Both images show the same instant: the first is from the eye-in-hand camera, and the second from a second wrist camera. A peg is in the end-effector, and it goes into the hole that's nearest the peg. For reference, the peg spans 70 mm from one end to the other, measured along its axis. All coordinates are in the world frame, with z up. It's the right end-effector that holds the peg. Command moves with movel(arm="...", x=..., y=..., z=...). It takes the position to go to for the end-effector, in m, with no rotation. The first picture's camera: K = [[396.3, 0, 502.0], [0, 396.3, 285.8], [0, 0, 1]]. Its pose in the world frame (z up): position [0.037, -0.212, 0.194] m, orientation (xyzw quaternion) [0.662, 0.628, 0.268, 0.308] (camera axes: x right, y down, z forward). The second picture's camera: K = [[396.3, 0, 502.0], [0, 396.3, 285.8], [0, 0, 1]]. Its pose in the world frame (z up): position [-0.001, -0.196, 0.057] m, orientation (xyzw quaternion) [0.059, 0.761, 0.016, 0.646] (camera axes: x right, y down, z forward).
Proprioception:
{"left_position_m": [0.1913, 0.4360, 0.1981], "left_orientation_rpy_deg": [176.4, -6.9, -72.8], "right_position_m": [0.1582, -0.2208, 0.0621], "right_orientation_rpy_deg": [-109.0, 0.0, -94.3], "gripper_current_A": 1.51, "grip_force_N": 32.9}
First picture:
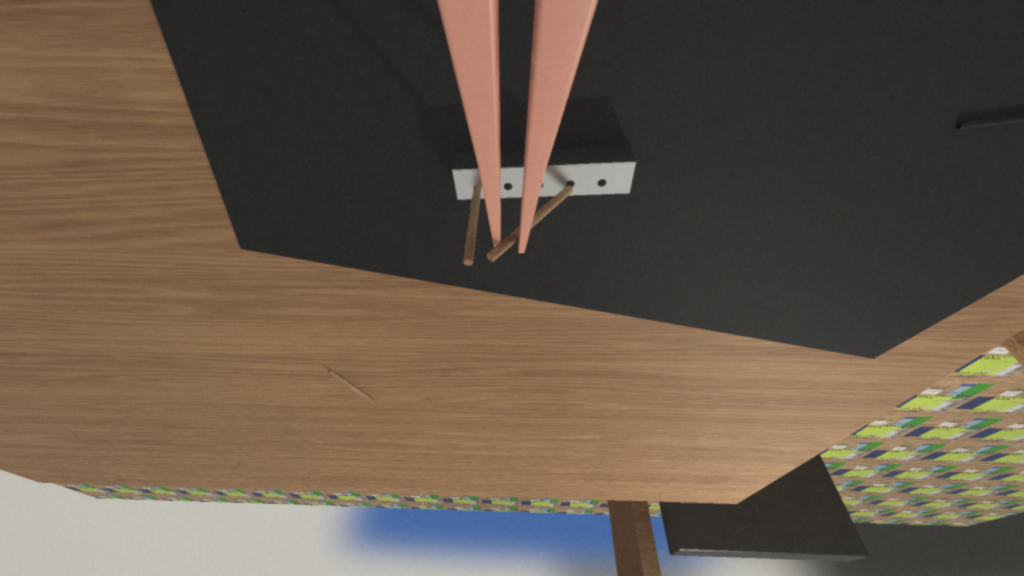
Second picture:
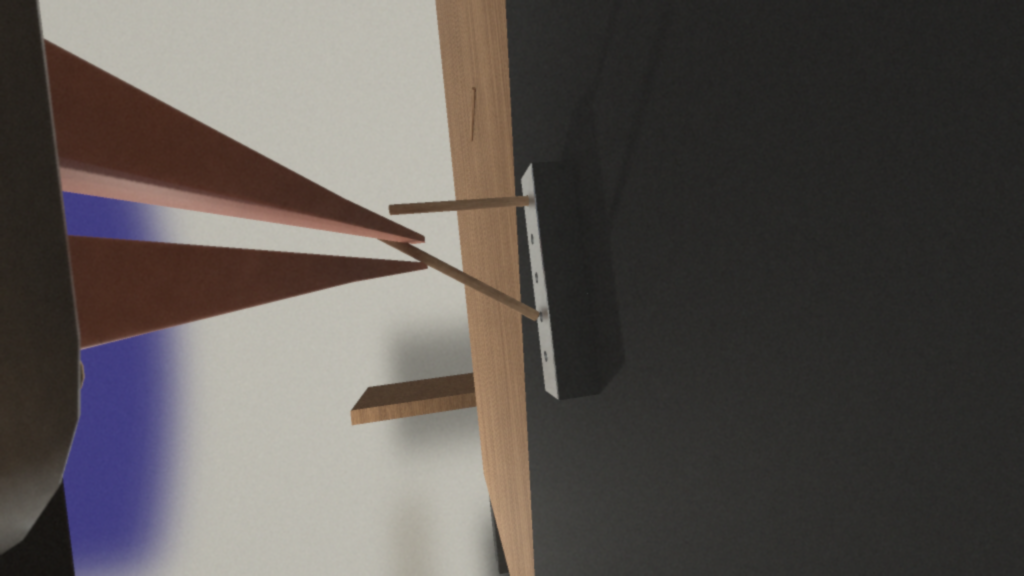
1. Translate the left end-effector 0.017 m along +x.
movel(arm="left", x=0.2083, y=0.4360, z=0.1981)
